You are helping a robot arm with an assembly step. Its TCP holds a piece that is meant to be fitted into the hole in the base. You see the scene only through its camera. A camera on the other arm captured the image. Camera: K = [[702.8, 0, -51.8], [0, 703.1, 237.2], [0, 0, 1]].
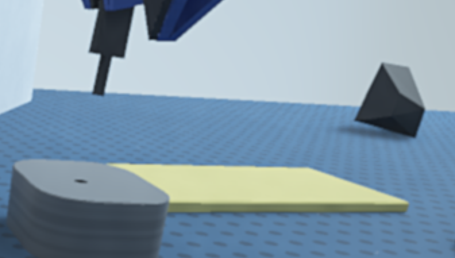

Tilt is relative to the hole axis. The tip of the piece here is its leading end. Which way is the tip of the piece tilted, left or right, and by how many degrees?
Left, 3 degrees

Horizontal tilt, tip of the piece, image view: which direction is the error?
Left

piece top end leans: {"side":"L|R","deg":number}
{"side":"R","deg":3}

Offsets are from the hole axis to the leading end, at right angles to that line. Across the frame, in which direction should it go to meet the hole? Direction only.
left

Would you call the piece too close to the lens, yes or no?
No

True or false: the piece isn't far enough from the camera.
False

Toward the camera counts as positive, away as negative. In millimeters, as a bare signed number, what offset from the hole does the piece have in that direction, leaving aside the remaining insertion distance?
-2.5
